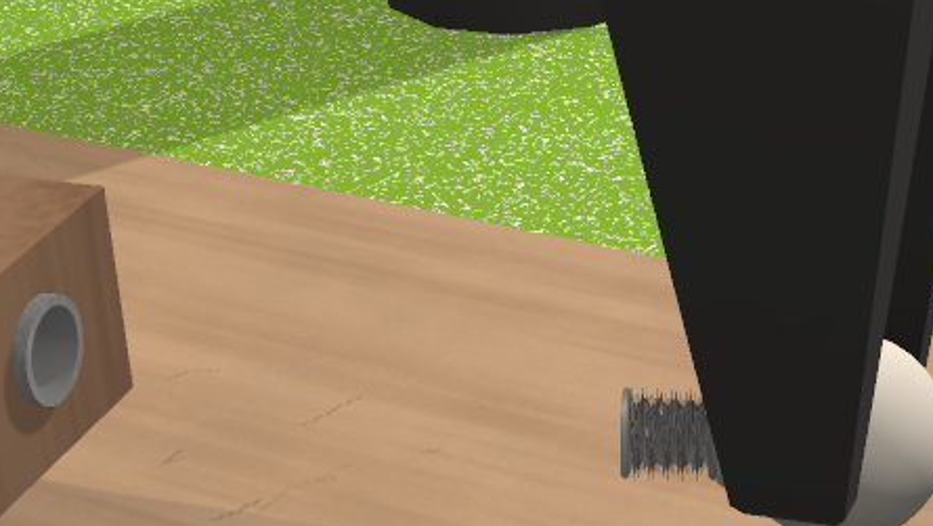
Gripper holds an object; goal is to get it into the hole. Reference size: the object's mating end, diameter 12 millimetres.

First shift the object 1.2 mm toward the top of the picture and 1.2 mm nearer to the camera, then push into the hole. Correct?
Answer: Not yet. Tilt the object's rear end 6° toward the bottom of the picture and 16° nearer to the camera, pivoting on its leading end. Then make that move, and push it straight in.
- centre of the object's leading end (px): [622, 433]
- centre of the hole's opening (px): [55, 350]
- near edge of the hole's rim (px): [32, 347]
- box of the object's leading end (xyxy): [620, 387, 624, 478]
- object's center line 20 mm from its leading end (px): [781, 436]
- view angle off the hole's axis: 61°
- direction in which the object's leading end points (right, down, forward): [-1.00, -0.02, 0.07]
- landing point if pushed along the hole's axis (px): [58, 360]
